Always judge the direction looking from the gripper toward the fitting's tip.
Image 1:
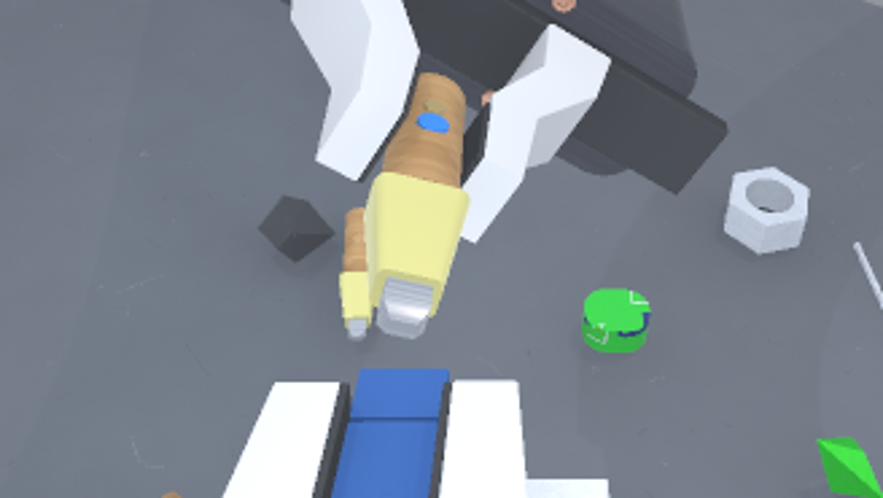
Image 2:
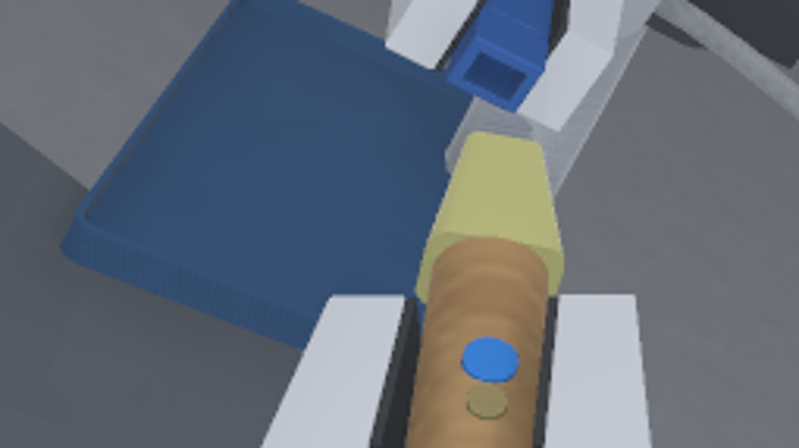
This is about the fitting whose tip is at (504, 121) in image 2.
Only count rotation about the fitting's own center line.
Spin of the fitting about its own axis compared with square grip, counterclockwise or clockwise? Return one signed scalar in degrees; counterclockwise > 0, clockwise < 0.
-15
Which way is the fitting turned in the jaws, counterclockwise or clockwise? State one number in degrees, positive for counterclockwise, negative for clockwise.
-15
